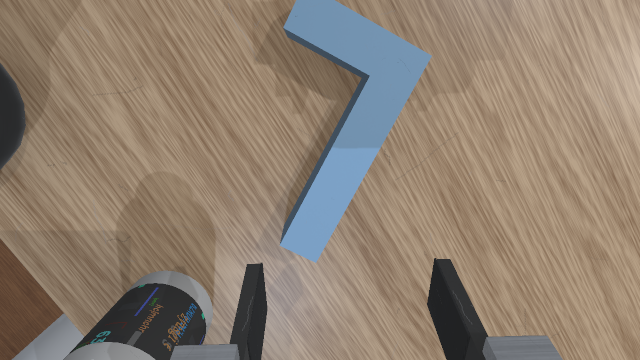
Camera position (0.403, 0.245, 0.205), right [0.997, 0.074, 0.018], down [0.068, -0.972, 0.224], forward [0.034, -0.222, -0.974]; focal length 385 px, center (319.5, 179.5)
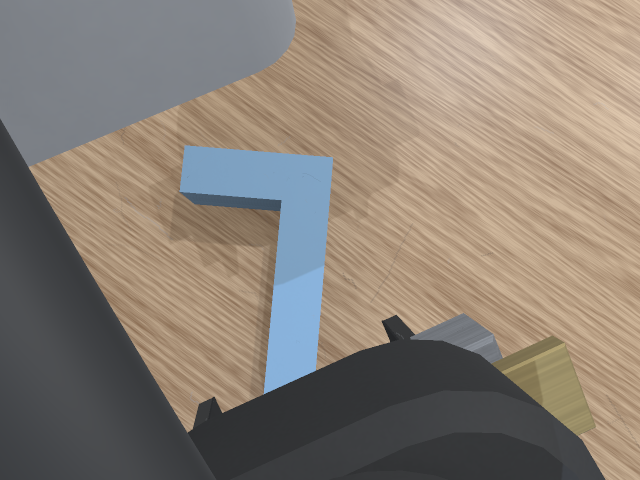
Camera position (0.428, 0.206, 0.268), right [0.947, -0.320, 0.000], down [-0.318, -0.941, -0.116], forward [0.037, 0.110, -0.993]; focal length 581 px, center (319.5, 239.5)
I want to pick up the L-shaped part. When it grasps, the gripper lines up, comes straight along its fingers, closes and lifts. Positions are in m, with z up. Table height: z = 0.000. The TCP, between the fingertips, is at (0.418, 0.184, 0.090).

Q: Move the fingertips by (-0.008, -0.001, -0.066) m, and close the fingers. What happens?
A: It's held firmly, and lifts cleanly.

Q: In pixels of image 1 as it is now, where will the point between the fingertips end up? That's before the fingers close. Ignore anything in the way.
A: (320, 220)

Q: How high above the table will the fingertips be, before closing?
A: 0.025 m

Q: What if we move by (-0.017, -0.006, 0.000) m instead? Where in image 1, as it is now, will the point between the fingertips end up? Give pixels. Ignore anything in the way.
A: (293, 297)
